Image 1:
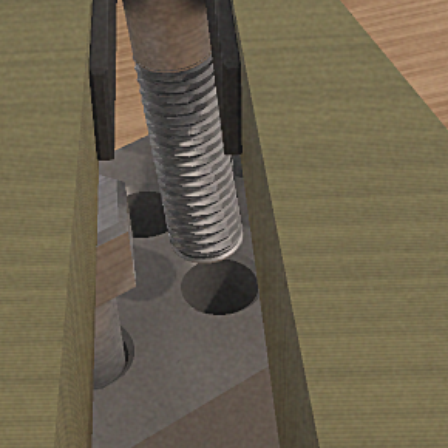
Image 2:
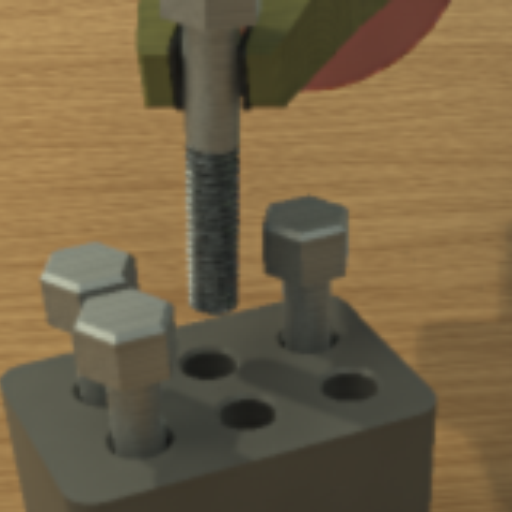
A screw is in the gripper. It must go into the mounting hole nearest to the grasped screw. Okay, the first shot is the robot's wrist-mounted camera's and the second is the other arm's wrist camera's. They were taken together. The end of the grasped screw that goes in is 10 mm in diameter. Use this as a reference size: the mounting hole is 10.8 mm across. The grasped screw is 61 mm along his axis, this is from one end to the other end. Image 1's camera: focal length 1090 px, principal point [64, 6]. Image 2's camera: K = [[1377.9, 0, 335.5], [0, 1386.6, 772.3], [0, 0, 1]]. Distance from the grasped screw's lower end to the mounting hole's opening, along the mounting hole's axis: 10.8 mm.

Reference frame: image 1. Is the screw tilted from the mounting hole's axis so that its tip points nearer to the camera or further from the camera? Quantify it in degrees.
Further, 1°
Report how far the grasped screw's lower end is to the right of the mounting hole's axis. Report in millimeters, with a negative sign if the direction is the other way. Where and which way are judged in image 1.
-1.1
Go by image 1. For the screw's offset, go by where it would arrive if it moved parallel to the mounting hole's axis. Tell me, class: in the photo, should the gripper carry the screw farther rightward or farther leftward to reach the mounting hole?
It should carry it farther rightward.
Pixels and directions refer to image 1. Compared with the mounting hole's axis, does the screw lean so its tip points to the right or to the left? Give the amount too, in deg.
Right, 3°
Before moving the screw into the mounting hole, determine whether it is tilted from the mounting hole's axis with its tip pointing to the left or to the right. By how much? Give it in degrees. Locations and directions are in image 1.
Right, 3°
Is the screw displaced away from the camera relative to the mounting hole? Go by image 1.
No
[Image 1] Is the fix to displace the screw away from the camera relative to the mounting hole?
Yes
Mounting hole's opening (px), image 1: [218, 281]
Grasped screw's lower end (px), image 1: [206, 238]
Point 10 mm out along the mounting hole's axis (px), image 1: [214, 227]
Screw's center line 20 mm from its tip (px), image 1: [185, 118]
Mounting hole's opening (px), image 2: [208, 362]
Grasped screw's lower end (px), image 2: [213, 303]
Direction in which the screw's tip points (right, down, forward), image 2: [-0.06, 0.69, 0.73]
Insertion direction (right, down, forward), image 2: [0.00, 0.68, 0.73]
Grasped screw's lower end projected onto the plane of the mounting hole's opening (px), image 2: [217, 354]
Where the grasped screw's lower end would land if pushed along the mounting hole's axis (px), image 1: [212, 298]
